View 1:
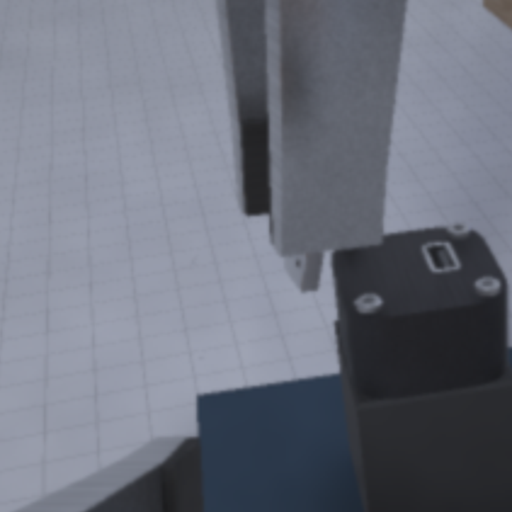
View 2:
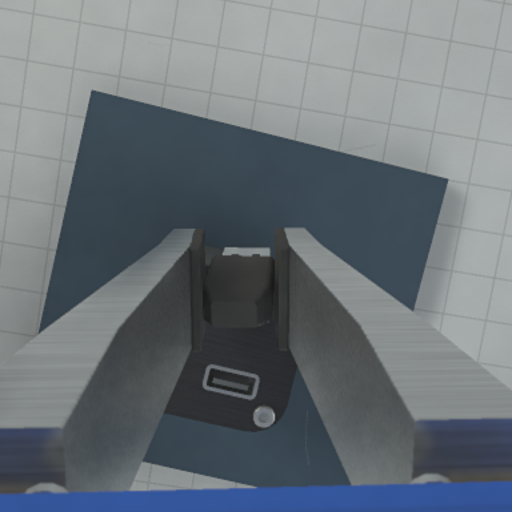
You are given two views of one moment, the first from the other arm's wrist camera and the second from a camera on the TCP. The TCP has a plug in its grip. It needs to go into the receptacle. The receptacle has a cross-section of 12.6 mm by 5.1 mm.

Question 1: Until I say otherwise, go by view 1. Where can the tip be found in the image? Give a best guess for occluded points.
[300, 279]
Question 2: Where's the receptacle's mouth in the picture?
[440, 256]
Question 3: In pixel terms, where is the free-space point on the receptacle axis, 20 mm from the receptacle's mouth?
[436, 177]
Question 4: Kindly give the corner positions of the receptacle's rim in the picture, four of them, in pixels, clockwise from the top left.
[425, 246], [445, 244], [456, 267], [435, 270]
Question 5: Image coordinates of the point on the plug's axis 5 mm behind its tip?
[303, 260]
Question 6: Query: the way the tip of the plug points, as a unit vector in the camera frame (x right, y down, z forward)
[-0.22, 0.80, 0.57]
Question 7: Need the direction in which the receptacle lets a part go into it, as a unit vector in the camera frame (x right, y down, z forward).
[0.04, 0.79, 0.62]
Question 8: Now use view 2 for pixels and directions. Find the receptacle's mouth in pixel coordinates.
[231, 382]
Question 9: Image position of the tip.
[247, 255]
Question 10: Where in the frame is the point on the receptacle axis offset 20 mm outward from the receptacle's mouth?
[228, 406]
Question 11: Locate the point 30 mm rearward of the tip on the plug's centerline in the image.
[236, 304]
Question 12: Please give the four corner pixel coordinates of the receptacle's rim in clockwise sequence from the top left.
[210, 367], [256, 378], [251, 396], [205, 385]
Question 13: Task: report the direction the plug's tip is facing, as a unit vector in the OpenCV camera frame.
[0.04, -0.35, 0.94]
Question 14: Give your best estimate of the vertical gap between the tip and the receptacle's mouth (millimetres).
1 mm
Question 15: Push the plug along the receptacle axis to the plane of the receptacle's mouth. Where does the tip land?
[247, 255]
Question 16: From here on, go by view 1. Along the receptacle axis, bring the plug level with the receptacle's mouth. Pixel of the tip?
[300, 283]
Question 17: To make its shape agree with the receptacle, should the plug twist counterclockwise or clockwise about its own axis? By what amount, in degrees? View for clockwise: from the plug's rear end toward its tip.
clockwise, 14°
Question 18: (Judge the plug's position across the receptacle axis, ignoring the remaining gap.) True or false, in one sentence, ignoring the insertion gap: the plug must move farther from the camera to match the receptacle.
True, it must move farther from the camera.
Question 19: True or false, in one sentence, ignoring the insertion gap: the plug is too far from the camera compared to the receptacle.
False, it is not too far from the camera.
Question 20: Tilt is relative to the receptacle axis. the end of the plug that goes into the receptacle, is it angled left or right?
left
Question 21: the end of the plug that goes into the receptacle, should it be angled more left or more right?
right
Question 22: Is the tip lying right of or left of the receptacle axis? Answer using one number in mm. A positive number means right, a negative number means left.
-34
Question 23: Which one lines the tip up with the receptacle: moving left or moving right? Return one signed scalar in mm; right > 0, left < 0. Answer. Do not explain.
+34
